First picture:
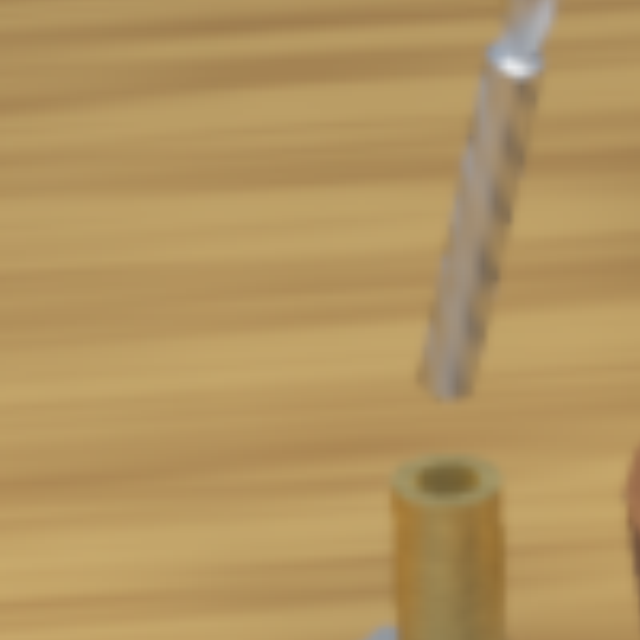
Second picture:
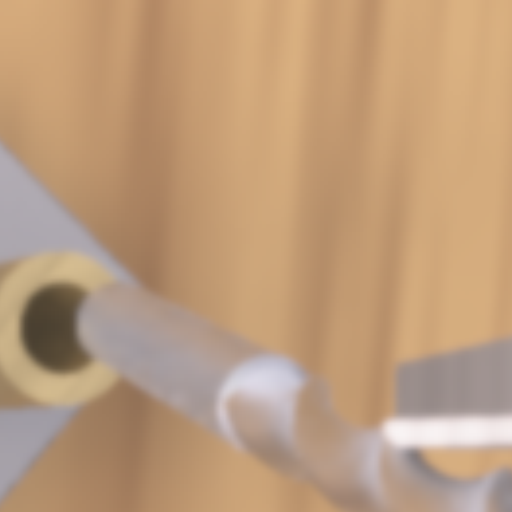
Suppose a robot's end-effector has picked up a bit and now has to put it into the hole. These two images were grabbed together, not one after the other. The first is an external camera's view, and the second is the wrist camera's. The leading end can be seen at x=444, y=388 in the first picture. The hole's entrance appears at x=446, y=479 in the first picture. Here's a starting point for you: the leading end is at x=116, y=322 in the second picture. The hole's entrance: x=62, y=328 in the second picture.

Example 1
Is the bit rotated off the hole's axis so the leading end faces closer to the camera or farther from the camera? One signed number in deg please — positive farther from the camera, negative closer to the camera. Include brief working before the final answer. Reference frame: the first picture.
If it were straight, the bit would be seen about 63° from end-on
It's seen about 57° from end-on
Its rear end leans 63 - 57 = 6° closer to the camera, so its leading end points farther from the camera
Final answer: 6
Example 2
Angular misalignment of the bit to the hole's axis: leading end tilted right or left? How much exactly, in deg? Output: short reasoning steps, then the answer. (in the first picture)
Leading end at x=444, y=388
30 mm back along its center line: x=510, y=80
If it were straight, that would be at x=434, y=56
The difference has a component of 75.7 px right
At about 12.37 px/mm, that's 75.7 / 12.37 = 6.1 mm
Its rear end leans asin(6.1 / 30) = 12° that way, so its leading end points left
Final answer: Left, 12 degrees
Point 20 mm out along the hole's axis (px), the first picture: x=439, y=262
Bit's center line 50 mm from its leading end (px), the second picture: x=385, y=472
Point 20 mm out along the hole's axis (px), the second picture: x=194, y=309
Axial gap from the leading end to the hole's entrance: 8.5 mm
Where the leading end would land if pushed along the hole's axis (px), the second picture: x=64, y=329
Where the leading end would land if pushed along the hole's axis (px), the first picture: x=447, y=479
